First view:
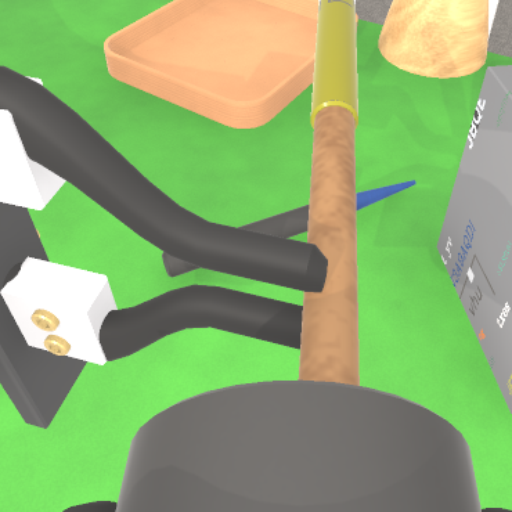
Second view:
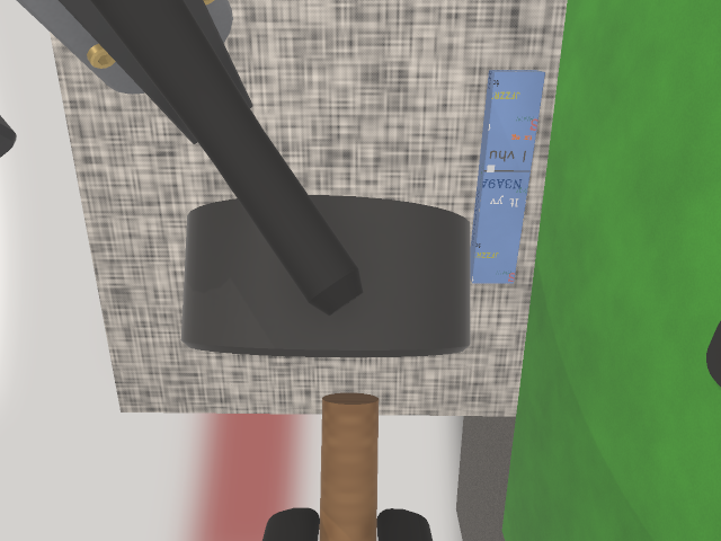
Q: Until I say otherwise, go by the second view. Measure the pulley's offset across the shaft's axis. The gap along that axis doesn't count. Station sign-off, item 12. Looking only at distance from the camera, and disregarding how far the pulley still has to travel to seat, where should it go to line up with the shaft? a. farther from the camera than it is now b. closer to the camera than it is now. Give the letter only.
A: a

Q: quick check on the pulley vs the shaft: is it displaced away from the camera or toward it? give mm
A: toward the camera, 3 mm

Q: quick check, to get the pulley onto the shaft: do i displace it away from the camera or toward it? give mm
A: away from the camera, 3 mm

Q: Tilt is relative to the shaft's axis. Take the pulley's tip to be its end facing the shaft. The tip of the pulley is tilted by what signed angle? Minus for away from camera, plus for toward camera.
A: +2°

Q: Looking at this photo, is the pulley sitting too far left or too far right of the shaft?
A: It's sitting too far left.
